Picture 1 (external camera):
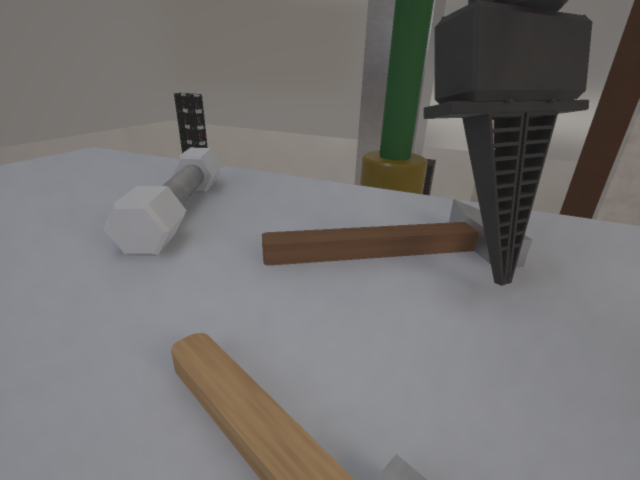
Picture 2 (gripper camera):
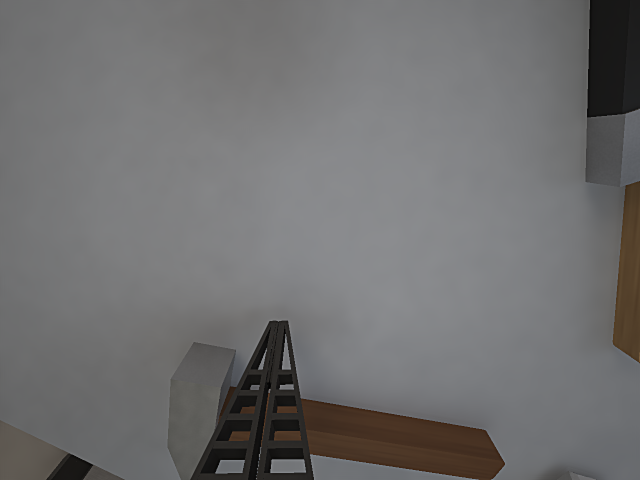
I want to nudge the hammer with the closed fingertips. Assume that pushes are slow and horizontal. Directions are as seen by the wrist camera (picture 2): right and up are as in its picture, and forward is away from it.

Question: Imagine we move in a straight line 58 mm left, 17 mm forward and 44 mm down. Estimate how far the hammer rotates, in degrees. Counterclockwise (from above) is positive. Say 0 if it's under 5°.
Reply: 38

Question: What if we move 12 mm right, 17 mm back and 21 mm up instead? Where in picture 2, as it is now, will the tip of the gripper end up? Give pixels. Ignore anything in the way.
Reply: [301, 286]
